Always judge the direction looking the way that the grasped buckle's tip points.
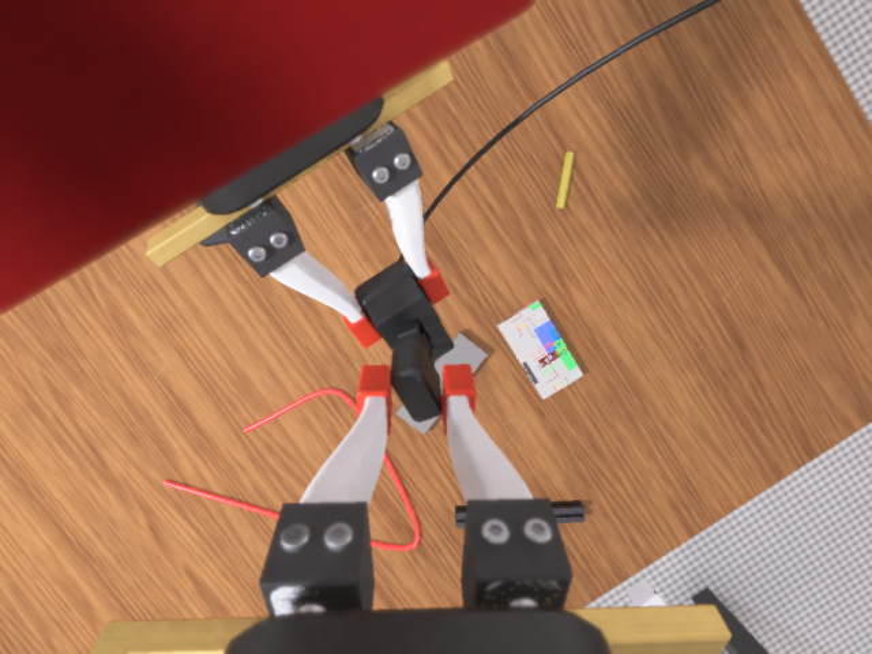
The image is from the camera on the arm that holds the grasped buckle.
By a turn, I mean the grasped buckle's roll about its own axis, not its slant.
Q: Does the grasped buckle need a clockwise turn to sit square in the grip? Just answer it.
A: yes
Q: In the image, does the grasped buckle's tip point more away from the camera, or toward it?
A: away
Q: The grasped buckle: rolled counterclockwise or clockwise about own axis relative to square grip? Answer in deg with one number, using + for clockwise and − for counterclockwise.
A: -24.4
